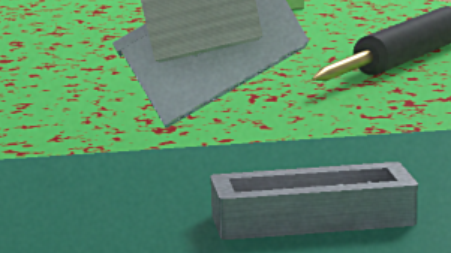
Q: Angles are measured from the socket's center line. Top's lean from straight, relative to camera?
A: 18° away from the camera.
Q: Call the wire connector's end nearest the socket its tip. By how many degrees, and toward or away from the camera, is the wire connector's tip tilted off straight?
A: 18 degrees, toward the camera.
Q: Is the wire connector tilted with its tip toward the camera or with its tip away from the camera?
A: It's tilted 18° with its tip toward the camera.
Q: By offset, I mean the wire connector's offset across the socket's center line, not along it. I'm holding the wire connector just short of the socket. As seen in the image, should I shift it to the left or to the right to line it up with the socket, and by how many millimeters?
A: To the right, 15 mm
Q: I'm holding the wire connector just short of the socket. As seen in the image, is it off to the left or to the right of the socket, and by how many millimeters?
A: To the left, 15 mm
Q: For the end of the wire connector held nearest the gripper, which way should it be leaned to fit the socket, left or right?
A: right
